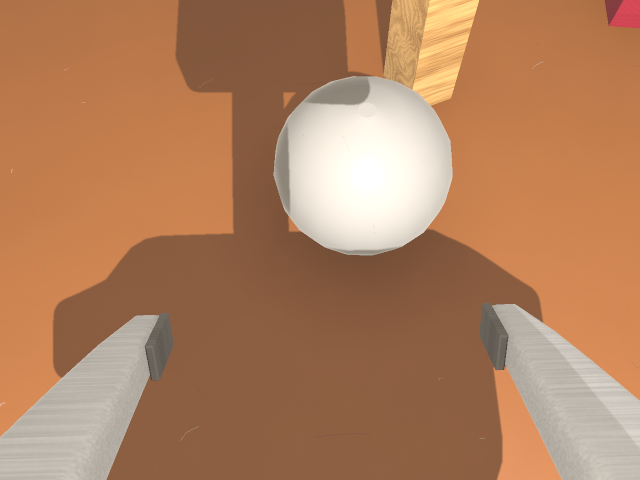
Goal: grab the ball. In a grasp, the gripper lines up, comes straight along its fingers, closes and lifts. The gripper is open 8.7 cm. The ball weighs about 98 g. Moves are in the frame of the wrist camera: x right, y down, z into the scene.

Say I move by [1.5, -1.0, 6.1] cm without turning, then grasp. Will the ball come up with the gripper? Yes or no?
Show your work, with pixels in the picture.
Open fingertips: [251, 279] and [473, 272]
Their height above the table: 1.3 cm
Way in: clear.
Between the pads: nothing. They close 0.4 cm to the side of it.
Answer: No

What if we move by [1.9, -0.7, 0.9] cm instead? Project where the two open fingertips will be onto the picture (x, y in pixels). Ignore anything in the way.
[244, 299] and [536, 290]

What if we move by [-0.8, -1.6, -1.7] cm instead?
[121, 275] and [467, 264]

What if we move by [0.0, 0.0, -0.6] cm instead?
[165, 332] and [486, 322]

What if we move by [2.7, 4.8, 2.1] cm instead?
[273, 469] and [545, 461]

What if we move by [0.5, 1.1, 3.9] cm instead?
[214, 341] and [462, 333]

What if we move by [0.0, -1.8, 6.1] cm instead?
[213, 257] and [435, 250]
